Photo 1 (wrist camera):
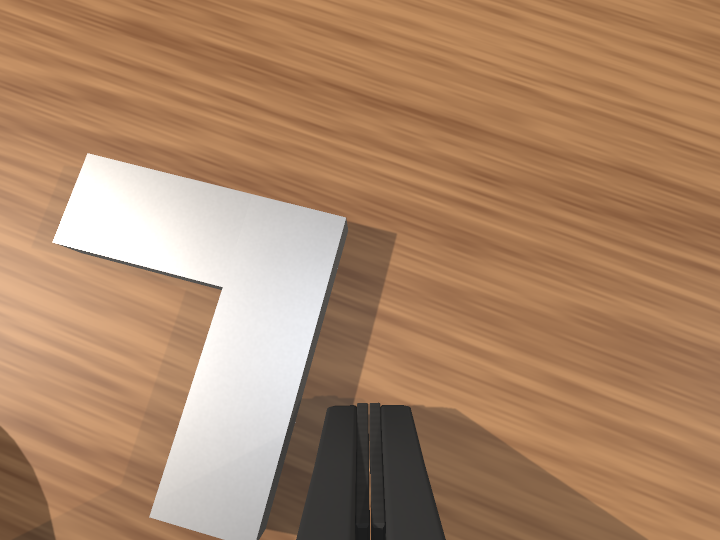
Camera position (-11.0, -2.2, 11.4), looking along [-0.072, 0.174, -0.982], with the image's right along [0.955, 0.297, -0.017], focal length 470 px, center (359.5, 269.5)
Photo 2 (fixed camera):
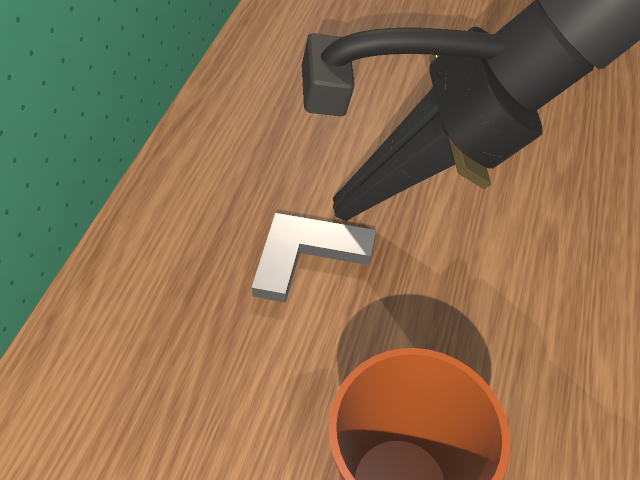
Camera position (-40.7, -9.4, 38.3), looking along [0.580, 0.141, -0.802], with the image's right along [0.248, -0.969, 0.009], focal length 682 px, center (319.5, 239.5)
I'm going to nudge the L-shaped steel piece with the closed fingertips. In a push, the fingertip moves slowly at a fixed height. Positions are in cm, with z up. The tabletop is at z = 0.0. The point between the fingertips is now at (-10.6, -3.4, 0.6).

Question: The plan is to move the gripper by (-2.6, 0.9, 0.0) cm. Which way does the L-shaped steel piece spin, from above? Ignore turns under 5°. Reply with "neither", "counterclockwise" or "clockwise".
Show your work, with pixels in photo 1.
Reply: The push goes from (369, 419) to (272, 343).
In photo 1, it goes mostly left.
The center of mass is at (222, 308).
The push's line passes through the center of mass.
Pushing left, through the center of mass, slides it with almost no turn.
Answer: neither

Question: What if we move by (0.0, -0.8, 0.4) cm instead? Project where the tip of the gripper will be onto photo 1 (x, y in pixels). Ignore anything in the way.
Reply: (359, 462)

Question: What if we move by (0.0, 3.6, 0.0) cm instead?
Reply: (414, 265)

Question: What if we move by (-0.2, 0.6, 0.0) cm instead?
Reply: (366, 391)
